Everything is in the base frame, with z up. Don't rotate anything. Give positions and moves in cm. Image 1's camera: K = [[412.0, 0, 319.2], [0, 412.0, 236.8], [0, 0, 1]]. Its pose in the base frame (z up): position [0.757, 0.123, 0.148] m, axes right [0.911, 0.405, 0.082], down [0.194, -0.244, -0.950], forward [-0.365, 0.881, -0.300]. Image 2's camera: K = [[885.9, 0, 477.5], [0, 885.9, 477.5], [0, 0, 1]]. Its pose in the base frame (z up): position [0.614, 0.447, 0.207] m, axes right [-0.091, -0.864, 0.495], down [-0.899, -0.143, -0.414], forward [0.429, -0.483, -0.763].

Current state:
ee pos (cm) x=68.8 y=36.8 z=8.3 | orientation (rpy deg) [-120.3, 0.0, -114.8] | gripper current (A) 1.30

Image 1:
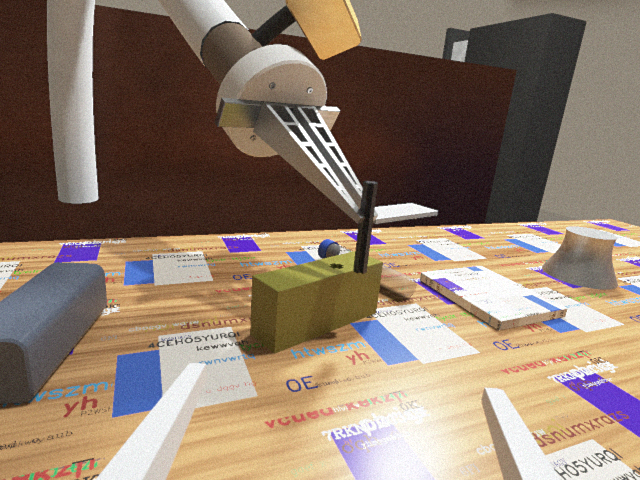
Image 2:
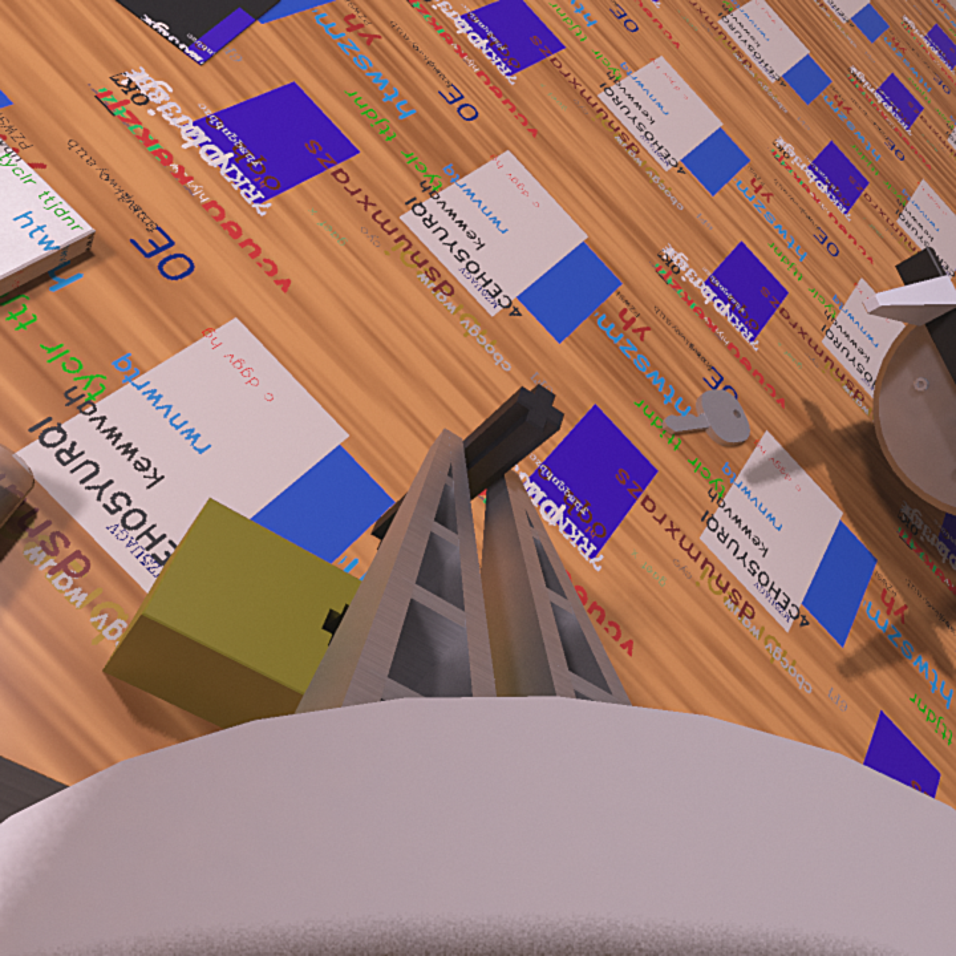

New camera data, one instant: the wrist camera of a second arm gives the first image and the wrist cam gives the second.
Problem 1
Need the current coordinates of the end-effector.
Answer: x=68.8 y=36.8 z=8.3
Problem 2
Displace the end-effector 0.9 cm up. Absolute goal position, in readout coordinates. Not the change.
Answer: x=68.8 y=36.8 z=9.2
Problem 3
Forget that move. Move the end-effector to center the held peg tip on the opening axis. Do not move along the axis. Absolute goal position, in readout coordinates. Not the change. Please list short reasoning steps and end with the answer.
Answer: Now at x=68.8 y=36.8 z=8.3
Move by x=-2.0 y=0.9 z=0.0
x: 68.8 - 2.0 = 66.8
y: 36.8 + 0.9 = 37.7
z: 8.3 + 0.0 = 8.3
Answer: x=66.8 y=37.7 z=8.3
